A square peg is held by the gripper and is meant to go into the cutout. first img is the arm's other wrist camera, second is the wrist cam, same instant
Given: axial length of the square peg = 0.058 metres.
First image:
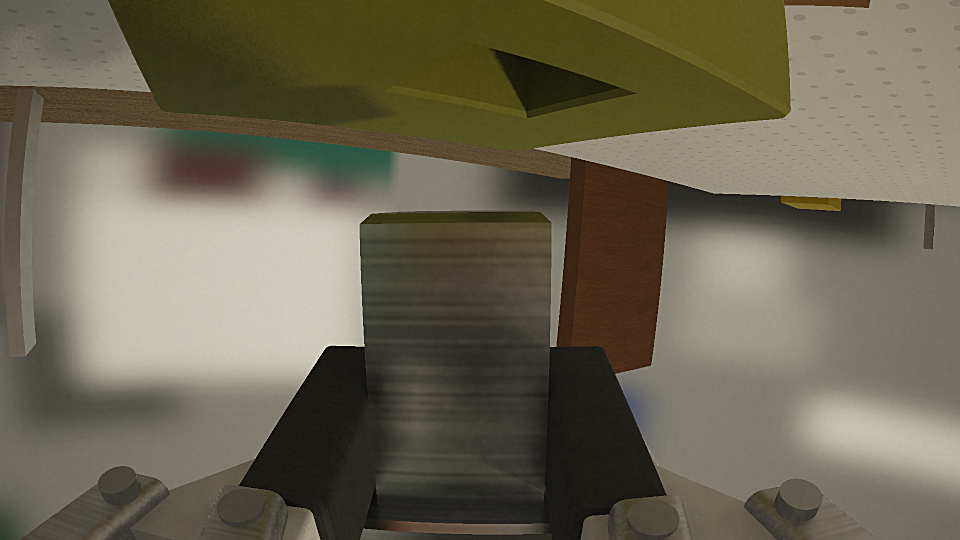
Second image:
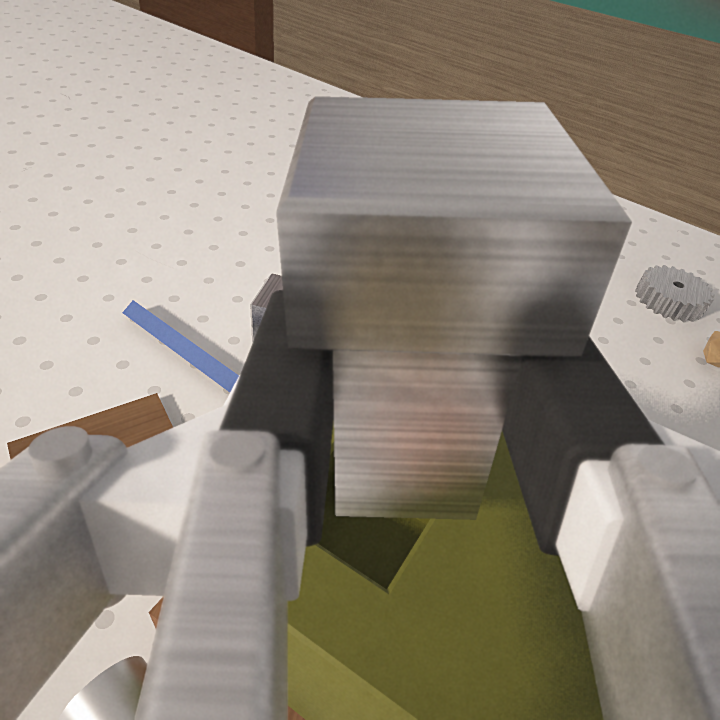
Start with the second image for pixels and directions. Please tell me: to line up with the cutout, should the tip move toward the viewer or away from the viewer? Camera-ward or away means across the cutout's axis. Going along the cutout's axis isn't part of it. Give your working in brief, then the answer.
The second image: tip at [402, 465], cutout at [365, 500]
The first image: tip at [460, 211], cutout at [503, 88]
Let g be the gap along the axis, d the offset away from the second image's camera, and s the offset to the right in the second image
s ≈ 5.5 mm
In the second image it looks 7.3 mm out along the axis: 0.53 g + 0.85 d - 0.04 s = 7.3
In the first image it looks 17.2 mm out along the axis: 0.96 g + 0.27 d - 0.05 s = 17.2
Solving: g = 19.1 mm, d = -3.0 mm
So: away
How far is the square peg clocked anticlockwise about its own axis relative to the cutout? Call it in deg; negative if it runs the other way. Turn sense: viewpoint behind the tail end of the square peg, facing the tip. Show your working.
Across its tip, its midline runs from [345, 464] to [459, 467]
Matched to the cutout, that would run from [354, 441] to [454, 492]
So it's rolled about 31° anticlockwise
So: 31
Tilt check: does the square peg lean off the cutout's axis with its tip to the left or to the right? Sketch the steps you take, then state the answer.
Tip at [402, 465]
50 mm back along its center line: [432, 205]
If it were straight, that would be at [466, 216]
The difference has a component of 35.6 px to the left
At about 8.53 px/mm, that's 35.6 / 8.53 = 4.2 mm
Its tail end leans asin(4.2 / 50) = 5° that way, so its tip points to the right
So: right
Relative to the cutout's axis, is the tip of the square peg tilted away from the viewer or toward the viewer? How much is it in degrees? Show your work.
If it were straight, the square peg would be seen about 36° from end-on
It's seen about 38° from end-on
Its tail end leans 38 - 36 = 2° away from the viewer, so its tip points toward the viewer
So: 2 deg toward
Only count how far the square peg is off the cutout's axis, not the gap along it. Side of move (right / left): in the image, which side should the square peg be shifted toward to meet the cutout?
Left
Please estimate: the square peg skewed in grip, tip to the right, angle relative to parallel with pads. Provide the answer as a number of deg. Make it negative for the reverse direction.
0
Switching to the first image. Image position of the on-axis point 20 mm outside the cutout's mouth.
[494, 220]
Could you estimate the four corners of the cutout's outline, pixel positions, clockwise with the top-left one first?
[392, 91], [468, 45], [627, 92], [525, 116]
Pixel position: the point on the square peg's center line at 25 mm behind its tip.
[462, 383]
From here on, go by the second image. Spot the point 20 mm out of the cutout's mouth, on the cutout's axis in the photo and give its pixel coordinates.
[376, 442]
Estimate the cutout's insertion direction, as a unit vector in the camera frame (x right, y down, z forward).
[-0.09, 0.71, 0.69]
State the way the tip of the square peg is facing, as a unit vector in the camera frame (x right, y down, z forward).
[-0.02, 0.75, 0.66]
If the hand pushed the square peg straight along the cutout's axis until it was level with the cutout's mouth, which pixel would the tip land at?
[388, 520]
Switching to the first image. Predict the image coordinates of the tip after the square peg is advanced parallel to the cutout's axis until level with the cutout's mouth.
[470, 79]
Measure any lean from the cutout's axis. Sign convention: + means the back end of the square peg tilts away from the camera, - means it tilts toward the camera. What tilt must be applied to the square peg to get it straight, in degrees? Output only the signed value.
-3
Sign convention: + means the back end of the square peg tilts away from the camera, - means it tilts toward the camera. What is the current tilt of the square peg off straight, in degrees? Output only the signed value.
+3
